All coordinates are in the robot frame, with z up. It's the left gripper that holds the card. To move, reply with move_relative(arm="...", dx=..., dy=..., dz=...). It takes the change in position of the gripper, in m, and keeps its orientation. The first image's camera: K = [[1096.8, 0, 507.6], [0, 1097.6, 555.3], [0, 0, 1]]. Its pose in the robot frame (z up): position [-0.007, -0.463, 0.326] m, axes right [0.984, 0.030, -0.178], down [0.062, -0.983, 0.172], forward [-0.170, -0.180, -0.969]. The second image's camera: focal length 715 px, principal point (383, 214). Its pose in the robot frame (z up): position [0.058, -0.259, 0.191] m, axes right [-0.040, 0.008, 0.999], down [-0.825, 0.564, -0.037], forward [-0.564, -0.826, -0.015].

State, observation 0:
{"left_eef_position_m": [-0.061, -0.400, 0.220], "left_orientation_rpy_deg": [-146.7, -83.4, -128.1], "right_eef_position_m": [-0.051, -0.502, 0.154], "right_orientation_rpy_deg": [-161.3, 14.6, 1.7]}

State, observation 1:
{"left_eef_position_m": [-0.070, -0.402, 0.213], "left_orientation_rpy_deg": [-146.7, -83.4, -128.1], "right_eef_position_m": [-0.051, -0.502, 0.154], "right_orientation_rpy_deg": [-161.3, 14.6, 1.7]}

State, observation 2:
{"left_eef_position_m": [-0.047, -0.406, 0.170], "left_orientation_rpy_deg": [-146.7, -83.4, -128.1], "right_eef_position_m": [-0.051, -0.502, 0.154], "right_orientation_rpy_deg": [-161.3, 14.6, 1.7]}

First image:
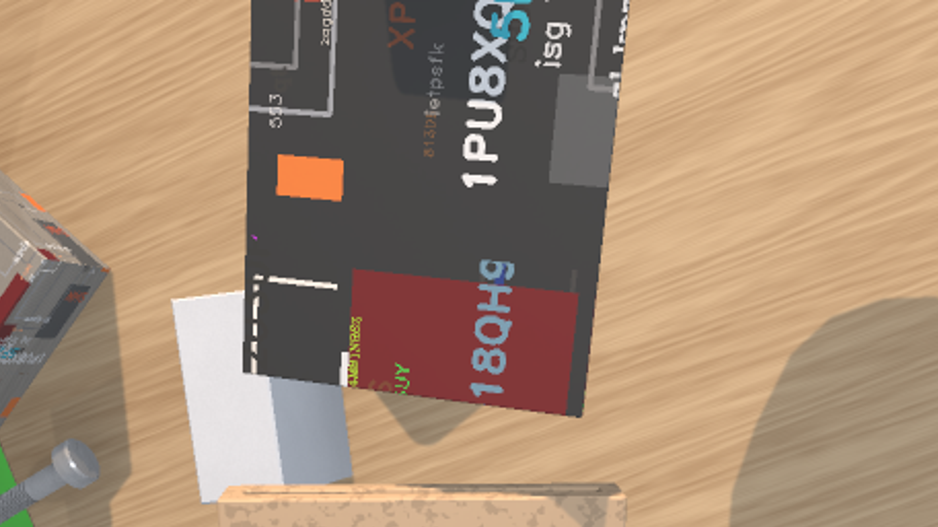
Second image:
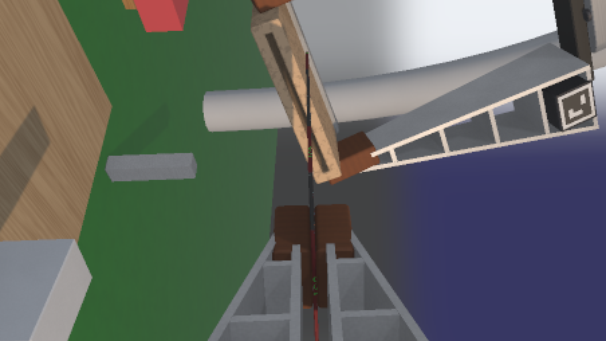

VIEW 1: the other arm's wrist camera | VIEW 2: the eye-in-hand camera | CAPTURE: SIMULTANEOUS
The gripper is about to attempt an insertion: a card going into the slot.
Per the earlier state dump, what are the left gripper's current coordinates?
[-0.047, -0.406, 0.170]
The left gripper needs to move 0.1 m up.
move_relative(arm="left", dx=0.000, dy=0.000, dz=0.100)
